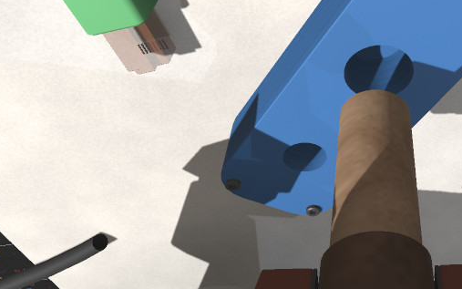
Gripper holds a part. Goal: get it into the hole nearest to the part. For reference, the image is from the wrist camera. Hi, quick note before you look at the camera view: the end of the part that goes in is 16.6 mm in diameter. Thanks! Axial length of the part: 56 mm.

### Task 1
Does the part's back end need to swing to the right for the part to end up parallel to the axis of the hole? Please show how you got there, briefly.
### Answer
Tip at (375, 116)
30 mm back along its center line: (376, 233)
If it were straight, that would be at (386, 235)
The difference has a component of 9.7 px to the left
At about 5.43 px/mm, that's 9.7 / 5.43 = 1.8 mm
Its back end leans asin(1.8 / 30) = 3° that way, so its tip points to the right
So: yes
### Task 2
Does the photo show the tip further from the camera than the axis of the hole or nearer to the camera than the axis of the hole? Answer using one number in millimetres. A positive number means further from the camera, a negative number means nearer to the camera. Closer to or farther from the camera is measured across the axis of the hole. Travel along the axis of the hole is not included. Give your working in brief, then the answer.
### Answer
Tip at (375, 116), hole at (379, 72)
Gap along the axis ≈ 14.7 mm
Pushed straight in, it lands at (371, 75)
Its miss has a component of 1.5 px further from the camera
Scale that way ≈ 2.89 px/mm
Offset = 1.5 / 2.89 = 0.5 mm
So: 0.5
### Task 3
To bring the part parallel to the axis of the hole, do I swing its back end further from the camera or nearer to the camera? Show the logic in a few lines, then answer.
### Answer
If it were straight, the part would be seen about 46° from end-on
It's seen about 45° from end-on
Its back end leans 46 - 45 = 1° nearer to the camera, so its tip points further from the camera
So: further
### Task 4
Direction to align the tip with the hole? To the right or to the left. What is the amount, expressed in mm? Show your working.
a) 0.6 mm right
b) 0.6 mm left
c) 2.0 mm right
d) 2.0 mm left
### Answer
Tip at (375, 116), hole at (379, 72)
Gap along the axis ≈ 14.7 mm
Pushed straight in, it lands at (371, 75)
Its miss has a component of 7.7 px to the left
Scale that way ≈ 3.81 px/mm
Offset = 7.7 / 3.81 = 2.0 mm
So: c
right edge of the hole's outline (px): (413, 69)
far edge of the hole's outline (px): (381, 98)
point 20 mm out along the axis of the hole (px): (385, 130)
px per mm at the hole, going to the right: 3.8
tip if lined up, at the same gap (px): (383, 113)
